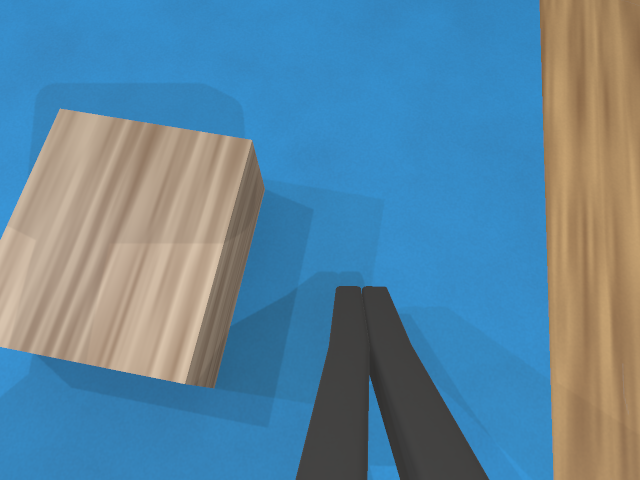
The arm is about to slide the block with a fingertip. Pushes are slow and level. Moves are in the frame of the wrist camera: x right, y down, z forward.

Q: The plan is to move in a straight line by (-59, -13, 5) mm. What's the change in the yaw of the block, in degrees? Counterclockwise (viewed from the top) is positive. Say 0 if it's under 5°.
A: 0

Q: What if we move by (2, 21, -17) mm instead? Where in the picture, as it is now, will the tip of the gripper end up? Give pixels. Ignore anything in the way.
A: (377, 414)
